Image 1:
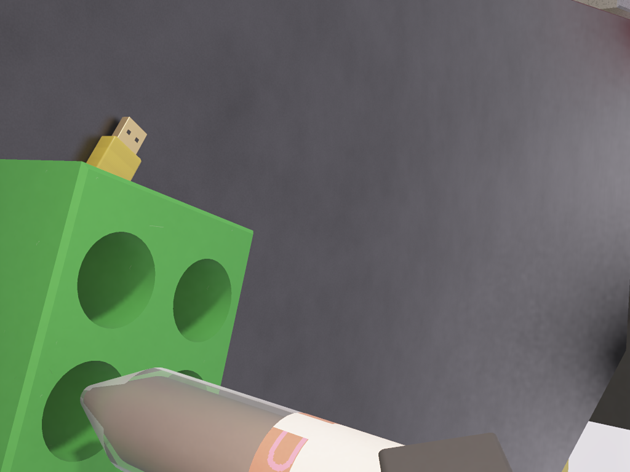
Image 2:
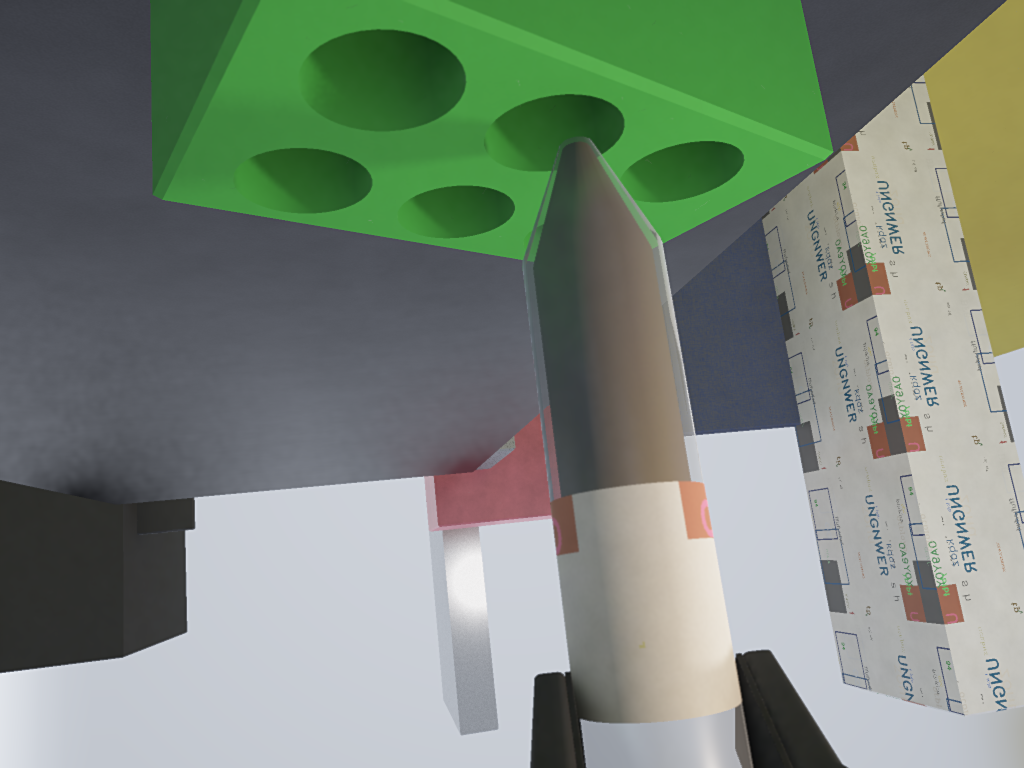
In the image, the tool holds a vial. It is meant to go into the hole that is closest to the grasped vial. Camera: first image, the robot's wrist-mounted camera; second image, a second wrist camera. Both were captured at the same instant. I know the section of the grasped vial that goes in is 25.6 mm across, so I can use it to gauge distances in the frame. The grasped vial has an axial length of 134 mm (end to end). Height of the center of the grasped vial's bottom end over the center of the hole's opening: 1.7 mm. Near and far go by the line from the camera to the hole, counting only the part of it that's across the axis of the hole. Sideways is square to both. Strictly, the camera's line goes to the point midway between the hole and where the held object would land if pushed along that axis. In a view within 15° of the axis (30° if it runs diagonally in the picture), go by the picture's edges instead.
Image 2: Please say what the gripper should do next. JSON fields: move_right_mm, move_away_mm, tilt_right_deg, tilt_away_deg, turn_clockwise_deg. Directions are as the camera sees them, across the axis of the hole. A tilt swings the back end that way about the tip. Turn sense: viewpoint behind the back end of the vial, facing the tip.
{"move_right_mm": -3.8, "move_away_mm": -1.8, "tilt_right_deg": 0, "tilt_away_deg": 3, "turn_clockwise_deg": 0}
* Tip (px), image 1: (90, 396)
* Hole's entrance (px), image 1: (86, 410)
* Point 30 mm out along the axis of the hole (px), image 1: (166, 438)
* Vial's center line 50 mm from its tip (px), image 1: (228, 451)
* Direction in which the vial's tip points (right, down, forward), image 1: [-0.80, -0.10, 0.59]
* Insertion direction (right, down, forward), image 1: [-0.83, -0.08, 0.55]
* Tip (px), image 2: (575, 146)
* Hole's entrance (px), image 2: (554, 136)
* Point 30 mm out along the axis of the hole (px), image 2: (574, 286)
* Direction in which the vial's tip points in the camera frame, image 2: [-0.10, -0.96, 0.25]
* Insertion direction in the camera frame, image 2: [-0.11, -0.97, 0.20]
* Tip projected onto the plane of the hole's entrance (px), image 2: (574, 137)
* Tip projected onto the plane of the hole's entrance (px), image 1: (86, 395)
